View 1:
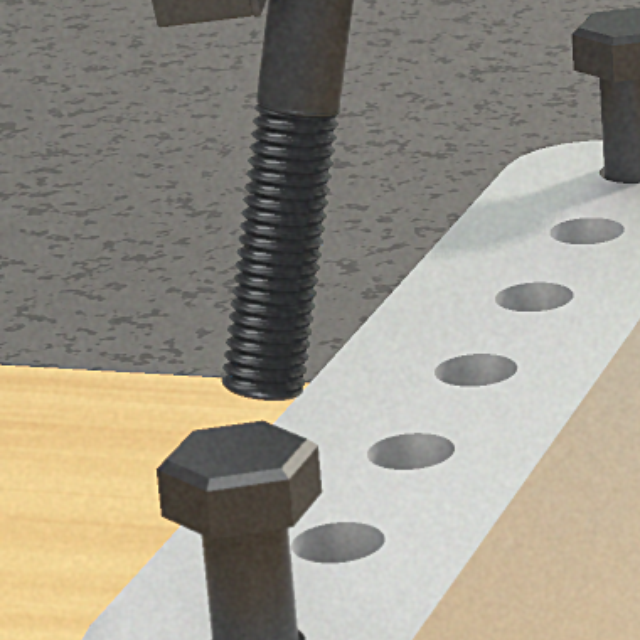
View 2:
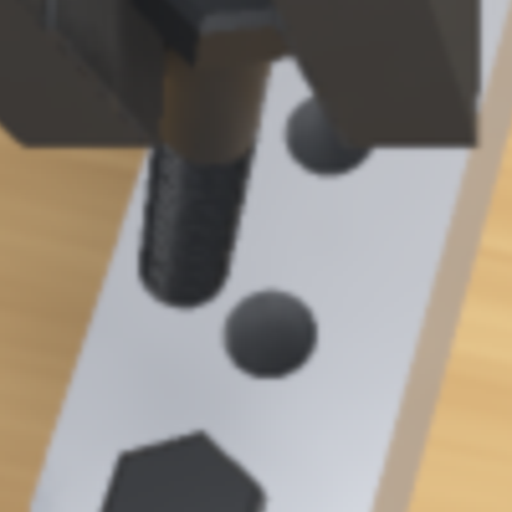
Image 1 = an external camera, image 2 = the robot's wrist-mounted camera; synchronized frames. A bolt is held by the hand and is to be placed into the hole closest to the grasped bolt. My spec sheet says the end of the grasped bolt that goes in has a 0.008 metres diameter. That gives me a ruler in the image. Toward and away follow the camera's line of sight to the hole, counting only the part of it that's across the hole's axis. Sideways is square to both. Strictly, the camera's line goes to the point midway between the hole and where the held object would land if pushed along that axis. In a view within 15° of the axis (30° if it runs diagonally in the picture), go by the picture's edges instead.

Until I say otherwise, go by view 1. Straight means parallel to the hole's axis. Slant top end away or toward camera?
toward

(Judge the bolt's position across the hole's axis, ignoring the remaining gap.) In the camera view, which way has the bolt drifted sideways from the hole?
To the left

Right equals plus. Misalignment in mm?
-5.9 mm

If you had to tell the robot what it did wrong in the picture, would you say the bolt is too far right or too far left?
I'd say it's too far left.

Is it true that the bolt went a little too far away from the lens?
Yes

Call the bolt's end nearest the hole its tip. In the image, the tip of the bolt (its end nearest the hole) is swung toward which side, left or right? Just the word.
left
